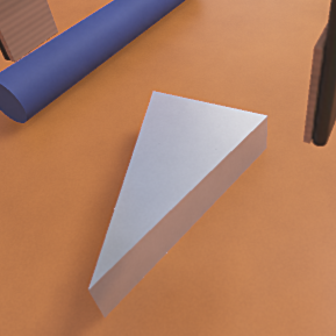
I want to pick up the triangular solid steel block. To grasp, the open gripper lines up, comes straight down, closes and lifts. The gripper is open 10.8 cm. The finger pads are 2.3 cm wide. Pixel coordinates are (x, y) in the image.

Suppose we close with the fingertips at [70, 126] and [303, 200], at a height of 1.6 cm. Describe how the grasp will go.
It's held firmly, and lifts cleanly.
